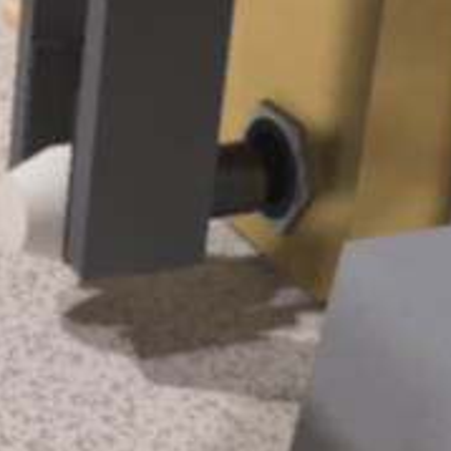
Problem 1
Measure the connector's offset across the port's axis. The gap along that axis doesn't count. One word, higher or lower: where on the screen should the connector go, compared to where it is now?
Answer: higher
